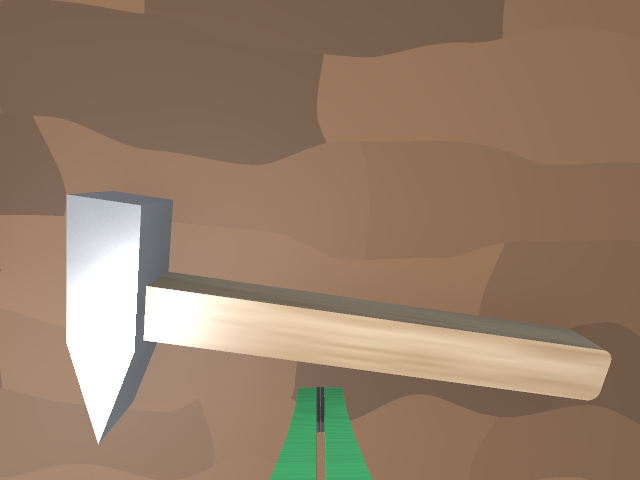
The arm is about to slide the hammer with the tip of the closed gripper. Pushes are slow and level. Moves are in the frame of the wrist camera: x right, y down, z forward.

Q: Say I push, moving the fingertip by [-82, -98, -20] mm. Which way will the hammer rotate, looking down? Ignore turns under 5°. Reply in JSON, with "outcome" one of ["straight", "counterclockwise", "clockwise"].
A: {"outcome": "counterclockwise"}

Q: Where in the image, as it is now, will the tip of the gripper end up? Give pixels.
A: [75, 124]

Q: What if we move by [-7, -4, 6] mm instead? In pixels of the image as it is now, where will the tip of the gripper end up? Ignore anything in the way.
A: [303, 375]

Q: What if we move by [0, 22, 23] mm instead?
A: [320, 415]
